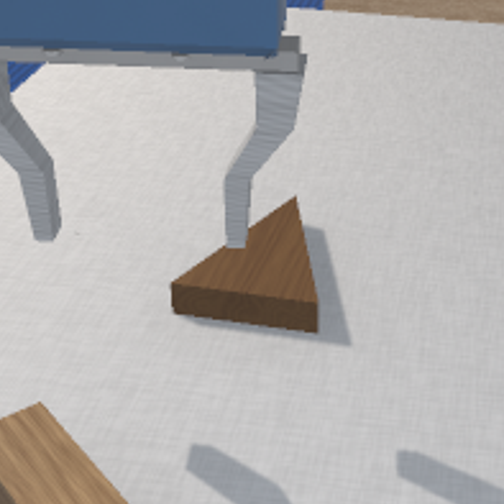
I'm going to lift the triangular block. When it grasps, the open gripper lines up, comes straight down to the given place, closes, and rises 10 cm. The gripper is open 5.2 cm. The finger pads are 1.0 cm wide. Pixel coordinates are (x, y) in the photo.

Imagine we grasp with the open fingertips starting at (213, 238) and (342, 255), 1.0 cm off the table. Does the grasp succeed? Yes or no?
Yes
